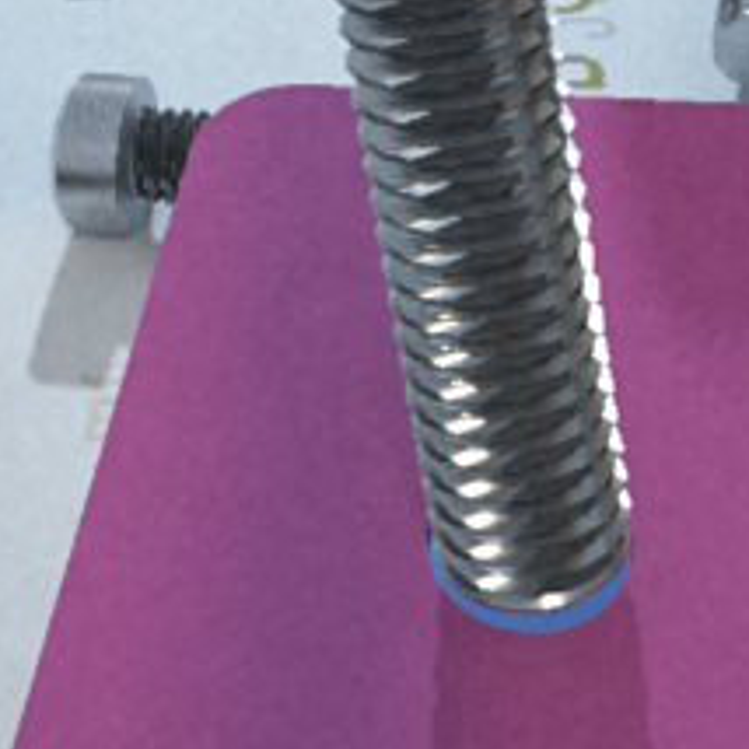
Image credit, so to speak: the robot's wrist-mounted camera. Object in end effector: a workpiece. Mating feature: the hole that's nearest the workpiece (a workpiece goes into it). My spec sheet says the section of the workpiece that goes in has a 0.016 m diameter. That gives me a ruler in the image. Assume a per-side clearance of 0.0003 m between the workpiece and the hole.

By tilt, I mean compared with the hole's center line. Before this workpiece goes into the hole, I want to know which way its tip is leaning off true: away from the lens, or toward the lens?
Toward the lens
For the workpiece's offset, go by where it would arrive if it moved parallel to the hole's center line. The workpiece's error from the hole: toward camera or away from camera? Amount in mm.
Toward camera, 2.2 mm.
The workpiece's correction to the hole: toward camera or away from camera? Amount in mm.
Away from camera, 2.2 mm.
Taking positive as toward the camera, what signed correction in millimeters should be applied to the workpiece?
-2.2 mm
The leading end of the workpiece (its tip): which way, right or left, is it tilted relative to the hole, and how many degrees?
Right, 8°
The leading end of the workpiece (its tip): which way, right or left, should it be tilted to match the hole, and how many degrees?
Left, 8°
